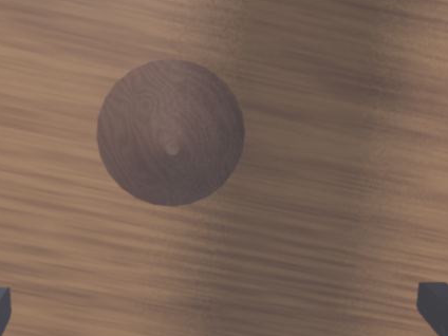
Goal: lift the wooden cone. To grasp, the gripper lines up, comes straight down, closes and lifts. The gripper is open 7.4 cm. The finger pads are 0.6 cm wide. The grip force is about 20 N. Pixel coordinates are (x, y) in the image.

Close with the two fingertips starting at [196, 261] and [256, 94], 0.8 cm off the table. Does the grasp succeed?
No
